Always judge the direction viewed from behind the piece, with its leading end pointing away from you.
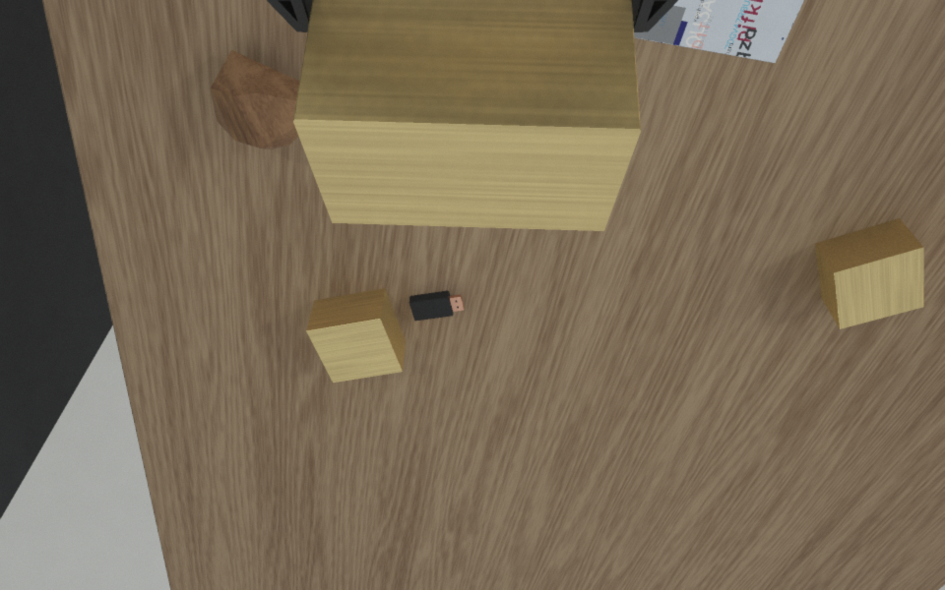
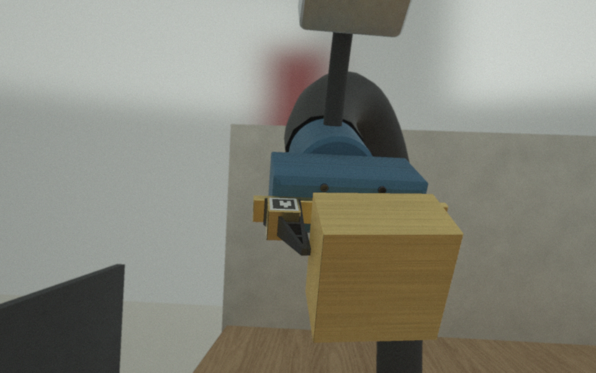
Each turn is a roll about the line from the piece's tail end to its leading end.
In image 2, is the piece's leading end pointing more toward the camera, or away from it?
toward

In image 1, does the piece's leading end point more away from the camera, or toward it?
away

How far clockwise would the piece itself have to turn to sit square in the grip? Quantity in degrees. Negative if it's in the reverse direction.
-1.9
